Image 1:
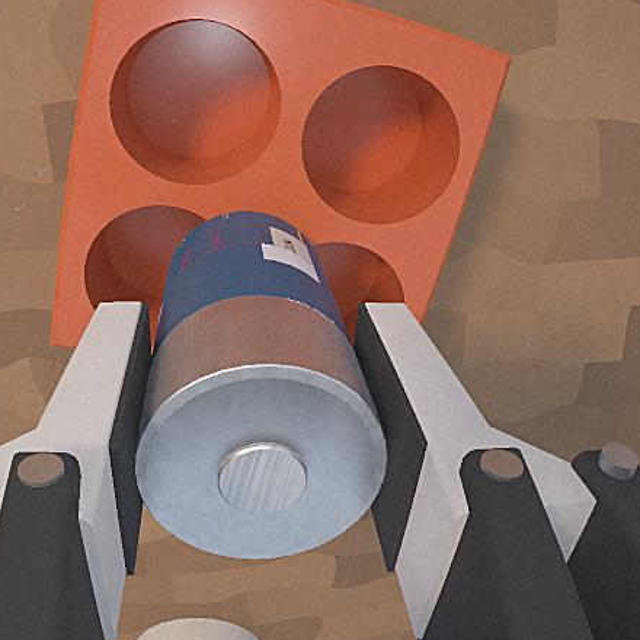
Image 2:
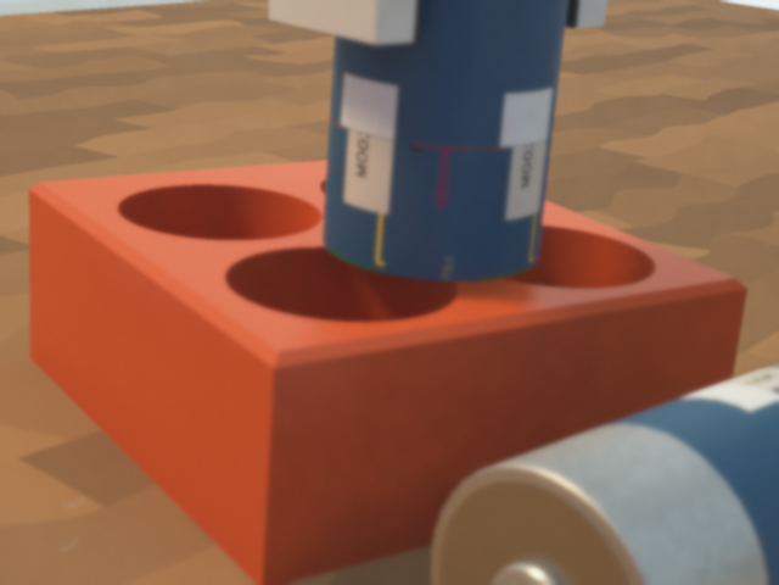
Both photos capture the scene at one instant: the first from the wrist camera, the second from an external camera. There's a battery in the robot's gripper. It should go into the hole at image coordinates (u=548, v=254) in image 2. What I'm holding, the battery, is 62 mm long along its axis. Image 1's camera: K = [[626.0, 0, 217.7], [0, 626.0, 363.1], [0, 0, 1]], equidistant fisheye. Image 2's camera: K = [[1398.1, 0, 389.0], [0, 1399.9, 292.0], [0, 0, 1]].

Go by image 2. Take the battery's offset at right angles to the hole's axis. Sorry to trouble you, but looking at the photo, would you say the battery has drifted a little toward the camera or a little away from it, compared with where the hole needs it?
toward
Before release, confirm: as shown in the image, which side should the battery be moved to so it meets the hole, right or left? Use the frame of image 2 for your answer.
Right
